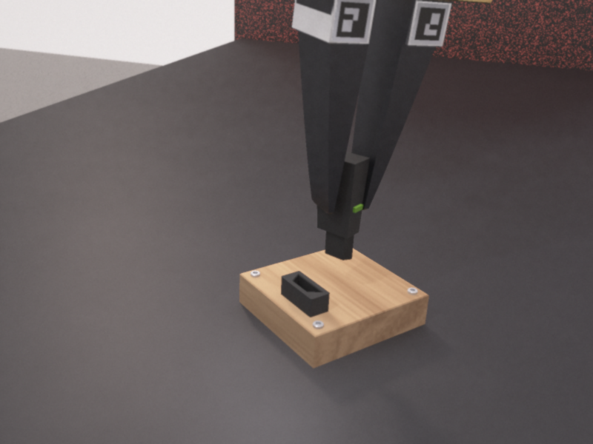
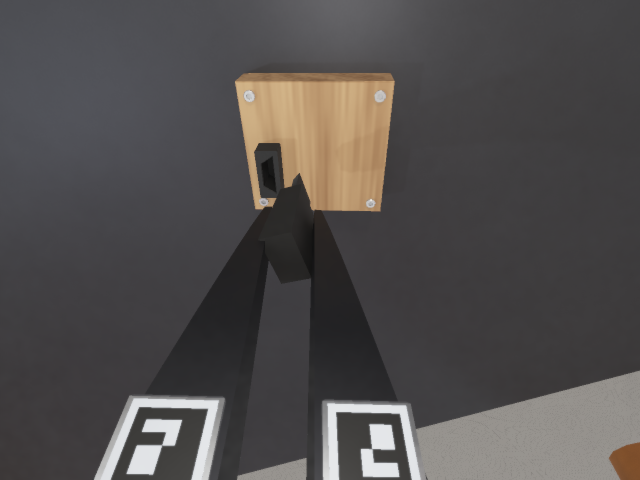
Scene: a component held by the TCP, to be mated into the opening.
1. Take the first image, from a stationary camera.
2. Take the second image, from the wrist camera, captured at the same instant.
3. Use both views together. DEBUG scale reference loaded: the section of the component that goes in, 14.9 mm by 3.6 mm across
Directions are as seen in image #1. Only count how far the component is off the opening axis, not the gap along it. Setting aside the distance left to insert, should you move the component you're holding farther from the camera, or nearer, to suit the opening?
Nearer
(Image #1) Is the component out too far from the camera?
Yes
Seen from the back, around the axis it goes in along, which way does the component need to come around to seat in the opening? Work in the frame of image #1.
Clockwise
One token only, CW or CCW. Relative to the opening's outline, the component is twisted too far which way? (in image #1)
CCW
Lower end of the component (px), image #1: [336, 255]
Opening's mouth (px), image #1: [305, 284]
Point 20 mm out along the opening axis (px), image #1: [307, 244]
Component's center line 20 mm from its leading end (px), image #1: [338, 215]
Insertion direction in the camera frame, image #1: [-0.04, 0.91, 0.41]
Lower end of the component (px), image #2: [301, 188]
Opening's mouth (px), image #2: [268, 175]
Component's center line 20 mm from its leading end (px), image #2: [295, 213]
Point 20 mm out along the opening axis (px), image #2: [259, 197]
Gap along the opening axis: 10 mm
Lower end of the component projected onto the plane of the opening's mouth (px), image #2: [303, 177]
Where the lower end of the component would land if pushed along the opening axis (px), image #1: [334, 276]
